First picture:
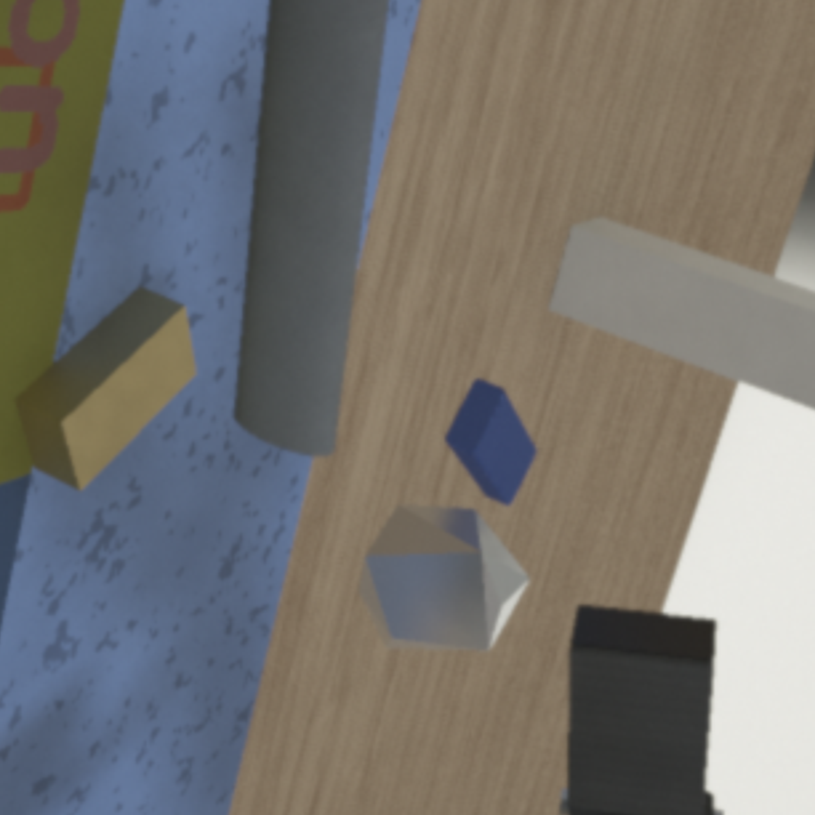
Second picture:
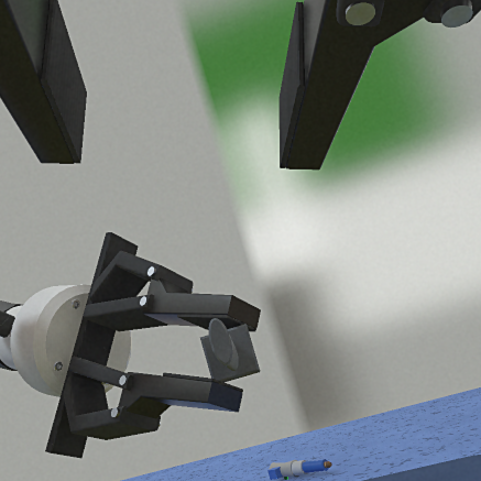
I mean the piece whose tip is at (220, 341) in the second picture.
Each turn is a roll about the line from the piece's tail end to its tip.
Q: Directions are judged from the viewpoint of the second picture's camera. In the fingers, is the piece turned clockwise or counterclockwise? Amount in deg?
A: counterclockwise, 28°
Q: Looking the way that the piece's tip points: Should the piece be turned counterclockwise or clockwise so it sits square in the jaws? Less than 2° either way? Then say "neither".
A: counterclockwise
